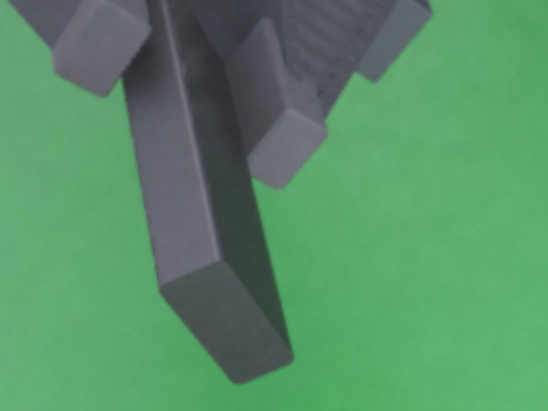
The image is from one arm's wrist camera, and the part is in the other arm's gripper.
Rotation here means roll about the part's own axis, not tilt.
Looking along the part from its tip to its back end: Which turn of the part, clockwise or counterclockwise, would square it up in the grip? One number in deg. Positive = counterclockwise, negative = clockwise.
+29
